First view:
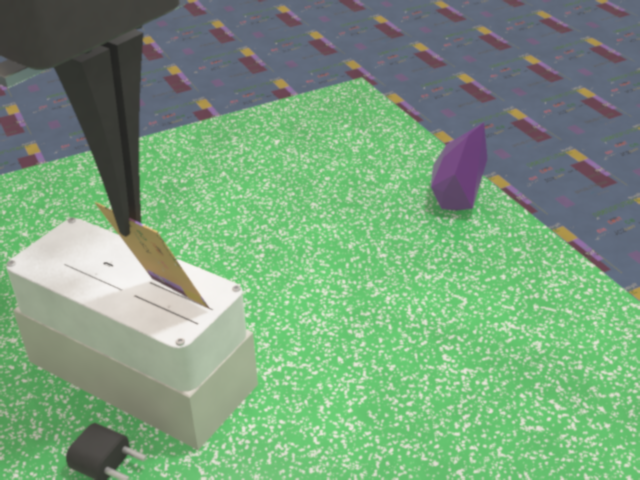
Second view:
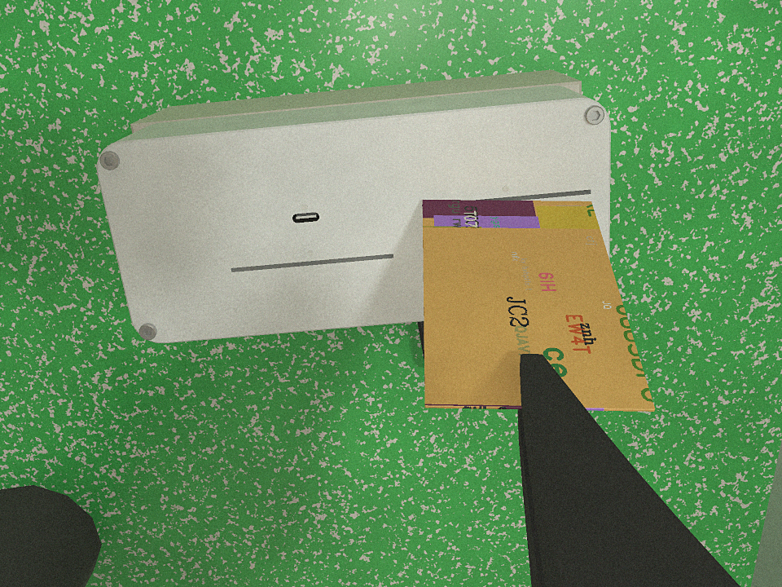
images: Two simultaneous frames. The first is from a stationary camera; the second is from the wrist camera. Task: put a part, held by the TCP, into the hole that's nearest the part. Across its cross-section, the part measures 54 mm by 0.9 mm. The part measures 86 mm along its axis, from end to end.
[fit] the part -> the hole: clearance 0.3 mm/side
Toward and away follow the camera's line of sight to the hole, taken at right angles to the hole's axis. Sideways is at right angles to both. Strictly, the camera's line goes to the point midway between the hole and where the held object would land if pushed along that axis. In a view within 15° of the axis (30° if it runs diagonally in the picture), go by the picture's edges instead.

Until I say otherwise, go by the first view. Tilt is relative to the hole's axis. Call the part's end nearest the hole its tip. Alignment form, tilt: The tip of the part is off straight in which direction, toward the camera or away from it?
The tip is off straight by 12.5° away from the camera.
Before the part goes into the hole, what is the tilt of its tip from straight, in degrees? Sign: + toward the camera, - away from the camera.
-12.5°
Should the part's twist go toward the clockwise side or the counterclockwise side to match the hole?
counterclockwise
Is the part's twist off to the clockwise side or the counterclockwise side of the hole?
clockwise
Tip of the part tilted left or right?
Right
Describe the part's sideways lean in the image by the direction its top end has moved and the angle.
Left, 16.7°
